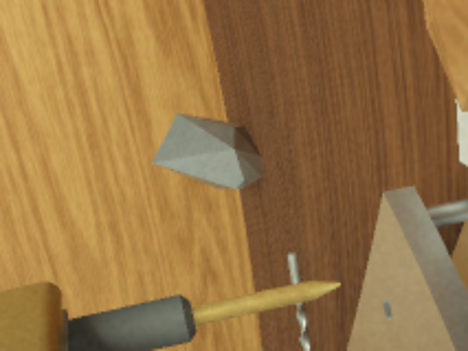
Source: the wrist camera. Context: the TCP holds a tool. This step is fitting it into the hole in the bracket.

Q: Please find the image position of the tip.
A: [340, 283]
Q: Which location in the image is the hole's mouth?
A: [387, 309]
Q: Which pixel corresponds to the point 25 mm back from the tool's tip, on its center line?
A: [242, 305]
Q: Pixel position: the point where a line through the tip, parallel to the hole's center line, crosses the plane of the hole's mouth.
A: [376, 275]
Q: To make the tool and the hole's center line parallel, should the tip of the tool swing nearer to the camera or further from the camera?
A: further
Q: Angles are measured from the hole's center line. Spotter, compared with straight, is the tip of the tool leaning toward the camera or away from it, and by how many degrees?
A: Toward the camera, 3.3°
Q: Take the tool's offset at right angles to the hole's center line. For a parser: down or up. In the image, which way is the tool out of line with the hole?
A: up
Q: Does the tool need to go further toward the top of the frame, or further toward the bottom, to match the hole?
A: Further toward the bottom
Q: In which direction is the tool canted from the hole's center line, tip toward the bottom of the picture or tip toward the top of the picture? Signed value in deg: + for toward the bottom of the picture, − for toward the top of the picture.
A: 0.4
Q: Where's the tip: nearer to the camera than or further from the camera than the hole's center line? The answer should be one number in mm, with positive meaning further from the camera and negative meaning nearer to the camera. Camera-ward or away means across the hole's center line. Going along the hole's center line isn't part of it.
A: 2
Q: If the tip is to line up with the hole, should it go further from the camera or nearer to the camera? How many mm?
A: 2 mm nearer
